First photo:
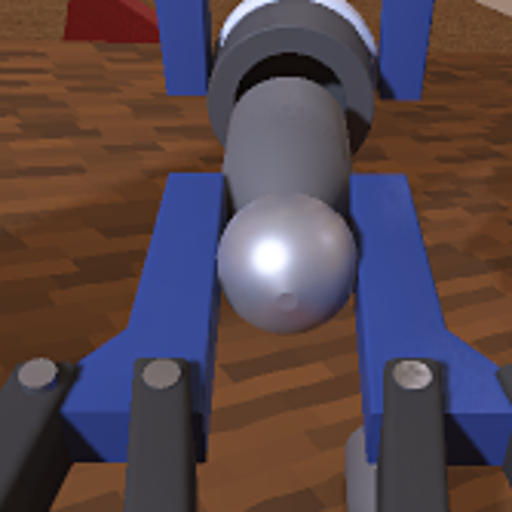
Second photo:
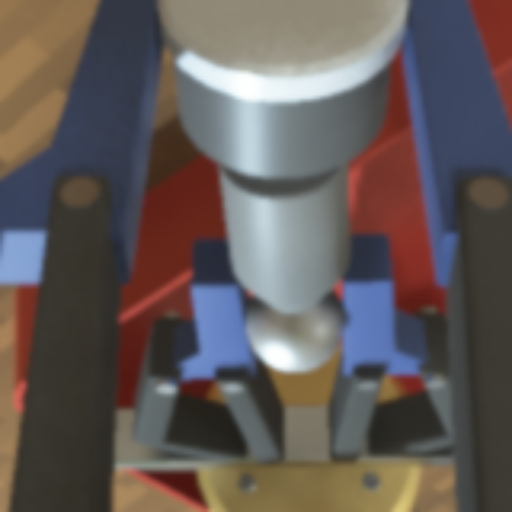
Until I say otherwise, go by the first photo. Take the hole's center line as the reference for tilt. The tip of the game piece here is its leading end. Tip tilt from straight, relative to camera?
3° away from the camera.

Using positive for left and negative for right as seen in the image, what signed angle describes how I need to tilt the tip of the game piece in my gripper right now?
-2°
